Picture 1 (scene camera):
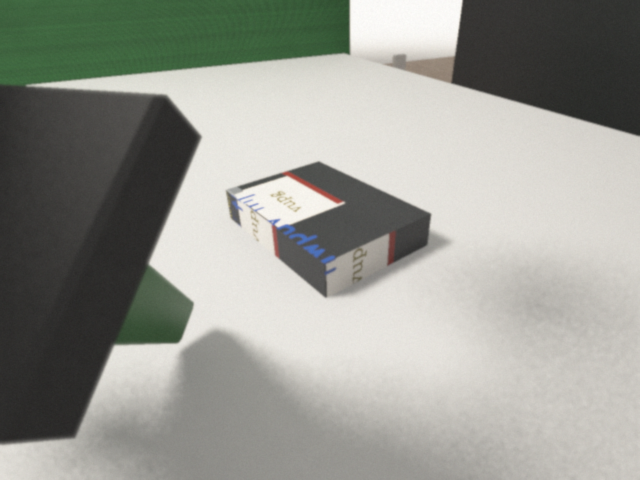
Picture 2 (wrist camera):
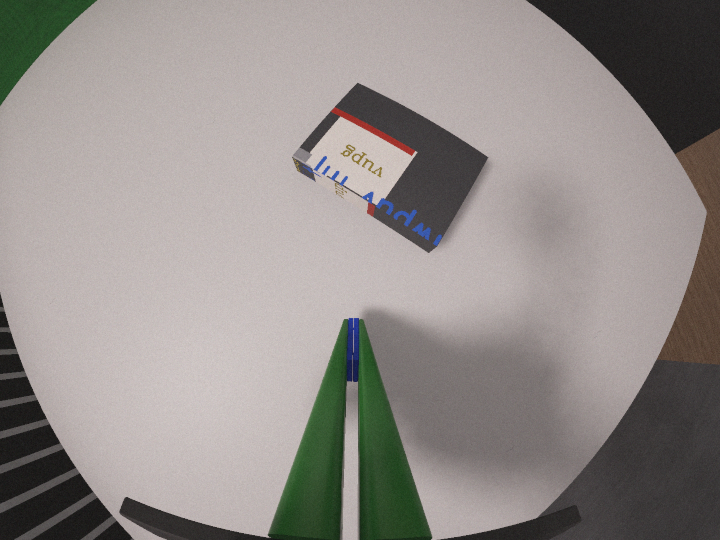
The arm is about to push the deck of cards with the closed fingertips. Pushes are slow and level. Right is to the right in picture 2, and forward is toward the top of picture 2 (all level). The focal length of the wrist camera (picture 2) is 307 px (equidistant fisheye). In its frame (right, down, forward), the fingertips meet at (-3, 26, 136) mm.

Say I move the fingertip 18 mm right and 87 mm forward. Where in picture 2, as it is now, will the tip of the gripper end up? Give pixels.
(390, 151)

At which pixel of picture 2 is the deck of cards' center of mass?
(392, 160)

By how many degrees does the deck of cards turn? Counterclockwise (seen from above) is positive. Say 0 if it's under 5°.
0
